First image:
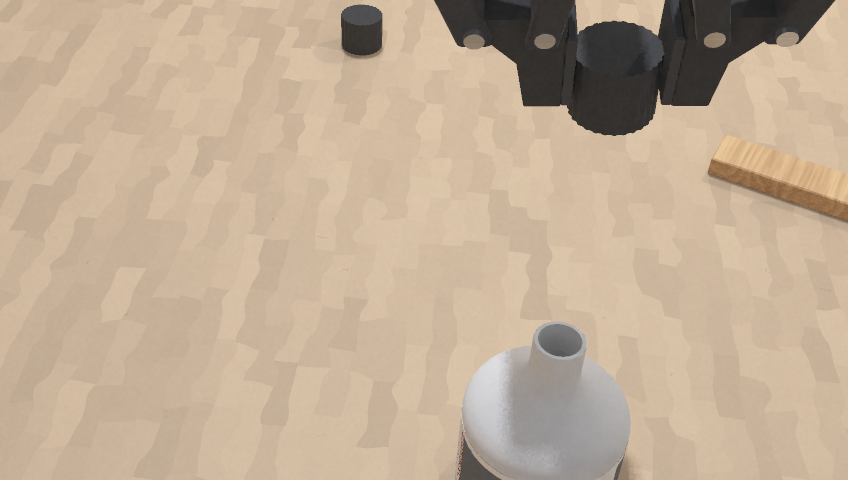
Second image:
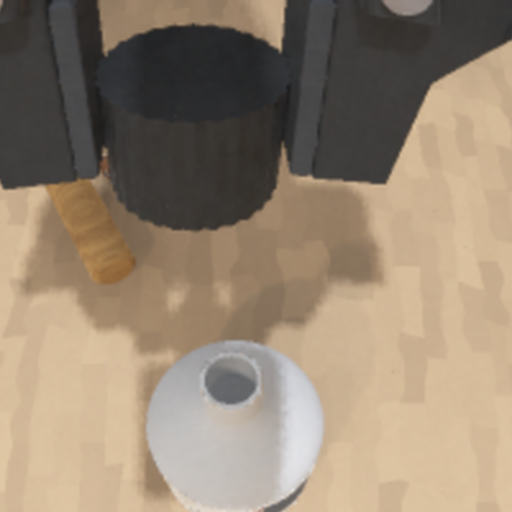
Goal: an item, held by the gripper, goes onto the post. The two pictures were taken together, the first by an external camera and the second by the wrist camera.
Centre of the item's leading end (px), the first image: [610, 106]
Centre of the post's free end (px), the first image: [560, 340]
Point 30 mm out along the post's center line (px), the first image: [574, 264]
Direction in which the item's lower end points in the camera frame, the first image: [0.04, 0.68, 0.73]
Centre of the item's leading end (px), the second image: [194, 173]
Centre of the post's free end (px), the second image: [231, 380]
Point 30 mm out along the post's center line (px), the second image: [225, 324]
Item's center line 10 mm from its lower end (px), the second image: [193, 116]
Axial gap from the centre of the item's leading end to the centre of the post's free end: 79.7 mm
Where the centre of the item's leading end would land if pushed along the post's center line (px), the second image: [223, 390]
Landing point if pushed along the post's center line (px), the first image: [566, 333]
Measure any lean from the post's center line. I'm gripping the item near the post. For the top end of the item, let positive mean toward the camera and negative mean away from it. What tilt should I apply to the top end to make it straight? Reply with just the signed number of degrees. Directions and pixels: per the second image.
5
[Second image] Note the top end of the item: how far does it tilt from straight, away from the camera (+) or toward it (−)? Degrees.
5°
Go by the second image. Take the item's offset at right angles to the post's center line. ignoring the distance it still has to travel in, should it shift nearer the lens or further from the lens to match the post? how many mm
further from the lens, 2.5 mm
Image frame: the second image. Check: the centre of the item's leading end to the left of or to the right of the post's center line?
Left
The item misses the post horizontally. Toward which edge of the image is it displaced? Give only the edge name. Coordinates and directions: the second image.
left
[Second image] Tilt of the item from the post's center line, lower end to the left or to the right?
Left
